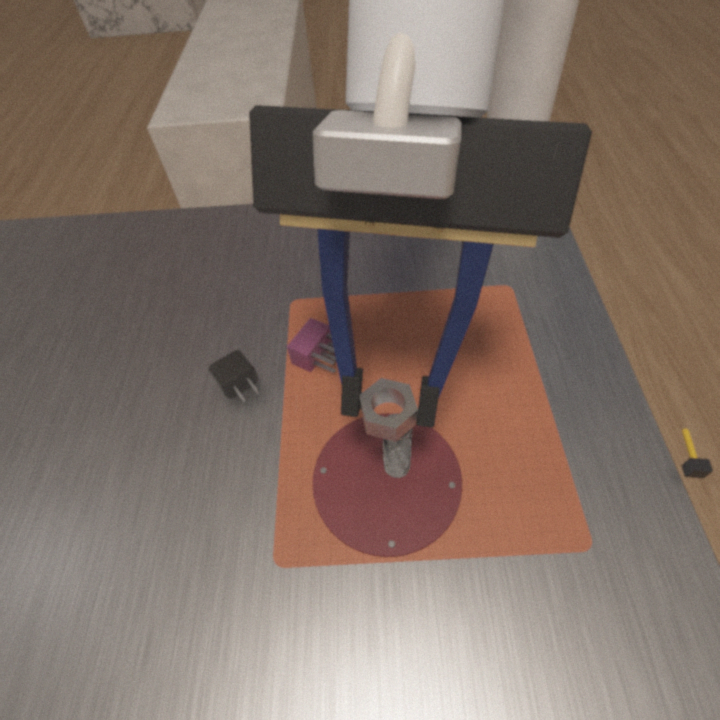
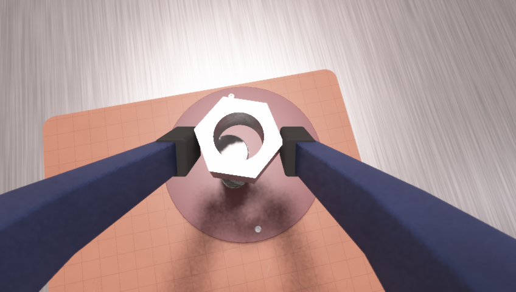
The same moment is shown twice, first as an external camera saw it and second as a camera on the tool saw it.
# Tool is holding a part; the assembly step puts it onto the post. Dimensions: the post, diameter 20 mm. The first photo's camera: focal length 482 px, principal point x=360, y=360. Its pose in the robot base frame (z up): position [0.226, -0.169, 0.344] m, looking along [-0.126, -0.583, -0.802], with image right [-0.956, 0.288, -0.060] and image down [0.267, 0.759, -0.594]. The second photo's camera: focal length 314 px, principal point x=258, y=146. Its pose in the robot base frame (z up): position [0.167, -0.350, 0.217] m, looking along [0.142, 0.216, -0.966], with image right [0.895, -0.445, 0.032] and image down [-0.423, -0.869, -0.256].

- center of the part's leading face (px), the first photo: x=388, y=416
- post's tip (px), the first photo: x=397, y=425
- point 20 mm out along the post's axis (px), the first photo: x=397, y=410
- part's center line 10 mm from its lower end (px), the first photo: x=388, y=408
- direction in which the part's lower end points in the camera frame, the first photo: [0.06, 0.60, 0.80]
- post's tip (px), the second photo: x=229, y=152
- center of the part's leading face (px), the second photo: x=239, y=146
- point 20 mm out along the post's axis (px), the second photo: x=226, y=141
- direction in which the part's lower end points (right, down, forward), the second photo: [-0.03, 0.25, 0.97]
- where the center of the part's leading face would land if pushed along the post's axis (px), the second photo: x=240, y=152
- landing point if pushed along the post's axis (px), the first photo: x=388, y=424
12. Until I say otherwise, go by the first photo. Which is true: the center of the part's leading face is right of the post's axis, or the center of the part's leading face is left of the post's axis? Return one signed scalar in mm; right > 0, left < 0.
-5.5
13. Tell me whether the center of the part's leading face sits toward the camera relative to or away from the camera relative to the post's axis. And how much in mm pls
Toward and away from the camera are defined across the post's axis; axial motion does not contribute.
away, 0.6 mm
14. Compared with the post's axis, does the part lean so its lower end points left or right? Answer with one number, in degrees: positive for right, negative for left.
0.0
